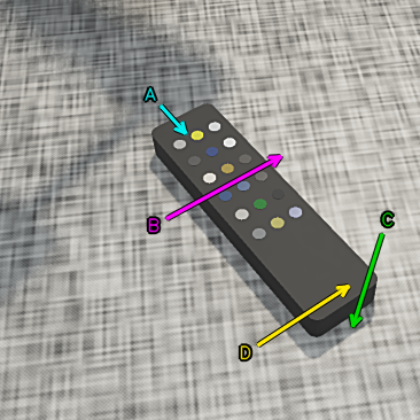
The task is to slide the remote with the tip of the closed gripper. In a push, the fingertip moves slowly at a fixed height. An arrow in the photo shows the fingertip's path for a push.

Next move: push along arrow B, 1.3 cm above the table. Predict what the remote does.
It slides, and turns clockwise by about 40° (seen from above).
